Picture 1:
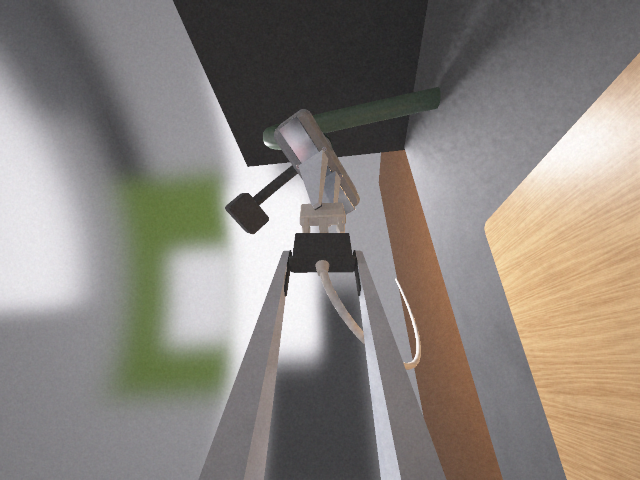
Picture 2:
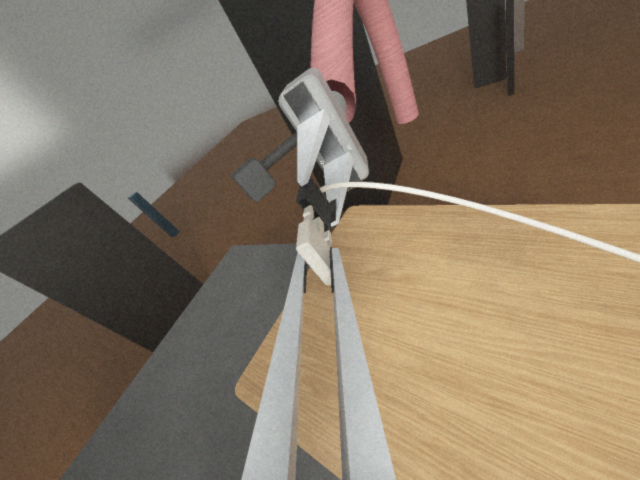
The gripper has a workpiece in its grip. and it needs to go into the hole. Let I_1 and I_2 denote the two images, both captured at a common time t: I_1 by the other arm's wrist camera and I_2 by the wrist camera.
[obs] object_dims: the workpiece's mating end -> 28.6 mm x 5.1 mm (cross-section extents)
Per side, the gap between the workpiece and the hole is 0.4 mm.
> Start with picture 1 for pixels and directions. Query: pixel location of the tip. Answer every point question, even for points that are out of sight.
(324, 235)
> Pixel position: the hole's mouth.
(322, 238)
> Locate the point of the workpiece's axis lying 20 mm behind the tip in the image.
(322, 221)
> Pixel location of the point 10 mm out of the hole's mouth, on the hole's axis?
(322, 229)
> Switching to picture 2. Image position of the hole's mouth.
(313, 215)
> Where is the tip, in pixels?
(318, 221)
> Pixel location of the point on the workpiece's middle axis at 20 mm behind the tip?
(318, 239)
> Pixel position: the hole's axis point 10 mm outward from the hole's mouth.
(312, 224)
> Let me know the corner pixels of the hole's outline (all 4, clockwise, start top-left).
(297, 201), (305, 197), (328, 228), (321, 231)
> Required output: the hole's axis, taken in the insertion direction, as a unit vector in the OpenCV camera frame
[0.07, -0.66, 0.75]
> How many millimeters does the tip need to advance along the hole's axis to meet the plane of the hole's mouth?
7.7 mm
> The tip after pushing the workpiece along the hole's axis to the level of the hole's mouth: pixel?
(318, 214)
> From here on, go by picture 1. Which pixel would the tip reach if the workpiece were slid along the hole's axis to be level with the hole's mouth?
(324, 243)
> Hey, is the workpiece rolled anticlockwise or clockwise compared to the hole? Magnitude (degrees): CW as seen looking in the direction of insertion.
1.4 deg clockwise
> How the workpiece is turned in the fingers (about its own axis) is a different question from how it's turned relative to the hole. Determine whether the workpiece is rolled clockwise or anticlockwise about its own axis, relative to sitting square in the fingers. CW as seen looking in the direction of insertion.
anticlockwise
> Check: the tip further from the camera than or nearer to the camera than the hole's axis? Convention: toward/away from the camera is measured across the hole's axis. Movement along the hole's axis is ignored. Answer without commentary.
further
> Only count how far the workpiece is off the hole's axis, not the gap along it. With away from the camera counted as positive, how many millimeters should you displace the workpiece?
-3.5 mm
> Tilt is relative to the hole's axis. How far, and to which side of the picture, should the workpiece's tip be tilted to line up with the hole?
1.7° to the left
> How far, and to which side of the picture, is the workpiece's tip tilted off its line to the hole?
1.7° to the right
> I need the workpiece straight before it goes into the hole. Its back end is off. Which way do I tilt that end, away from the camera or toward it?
Toward the camera.
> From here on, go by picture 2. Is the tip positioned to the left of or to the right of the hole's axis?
right
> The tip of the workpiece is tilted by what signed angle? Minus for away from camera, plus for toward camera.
-5.2°
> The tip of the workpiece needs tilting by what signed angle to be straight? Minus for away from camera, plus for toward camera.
+5.2°
